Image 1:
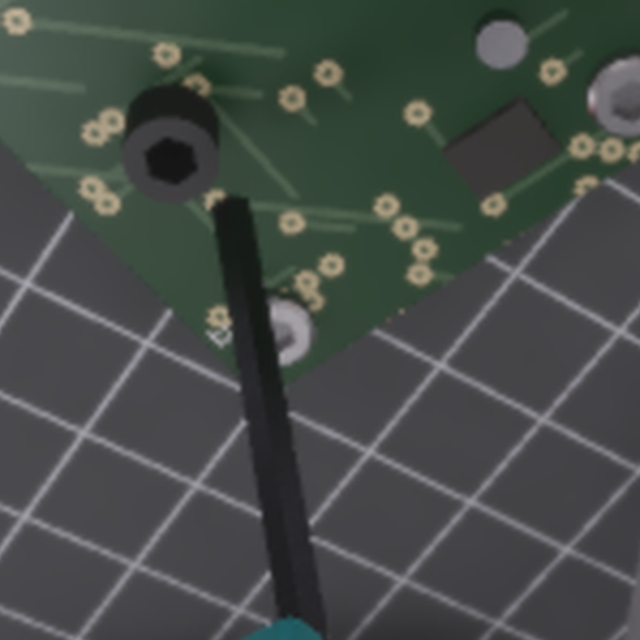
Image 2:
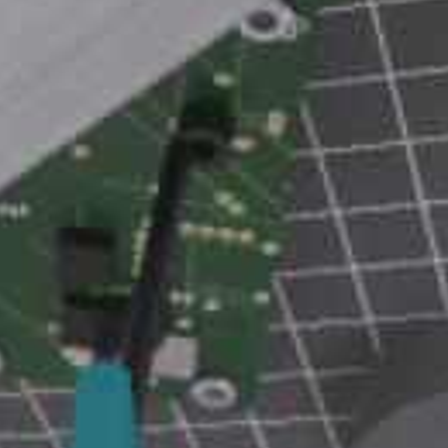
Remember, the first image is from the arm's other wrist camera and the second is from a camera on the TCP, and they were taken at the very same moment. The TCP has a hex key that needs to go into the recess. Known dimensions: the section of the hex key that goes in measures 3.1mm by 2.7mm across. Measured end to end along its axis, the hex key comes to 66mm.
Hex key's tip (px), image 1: [231, 209]
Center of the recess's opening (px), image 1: [171, 161]
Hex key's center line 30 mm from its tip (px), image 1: [286, 527]
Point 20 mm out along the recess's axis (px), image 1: [166, 327]
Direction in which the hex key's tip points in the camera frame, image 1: [-0.19, -0.77, 0.61]
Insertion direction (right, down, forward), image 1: [-0.10, -0.69, 0.72]
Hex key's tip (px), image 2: [180, 146]
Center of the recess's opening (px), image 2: [201, 150]
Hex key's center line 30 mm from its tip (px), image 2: [142, 330]
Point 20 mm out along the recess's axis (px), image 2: [178, 286]
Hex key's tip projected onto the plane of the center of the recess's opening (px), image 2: [184, 123]
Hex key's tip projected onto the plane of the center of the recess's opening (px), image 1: [231, 182]
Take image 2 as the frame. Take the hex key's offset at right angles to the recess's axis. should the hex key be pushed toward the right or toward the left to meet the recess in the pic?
toward the right
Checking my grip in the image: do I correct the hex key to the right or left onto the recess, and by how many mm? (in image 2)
Right, 2.4 mm
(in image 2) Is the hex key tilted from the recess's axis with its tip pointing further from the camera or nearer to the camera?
Further
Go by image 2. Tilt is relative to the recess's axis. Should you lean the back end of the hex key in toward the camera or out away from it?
away
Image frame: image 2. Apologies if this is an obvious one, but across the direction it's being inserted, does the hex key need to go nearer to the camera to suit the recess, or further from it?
further
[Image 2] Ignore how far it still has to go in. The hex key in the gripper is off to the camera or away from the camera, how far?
To the camera, 3.7 mm.
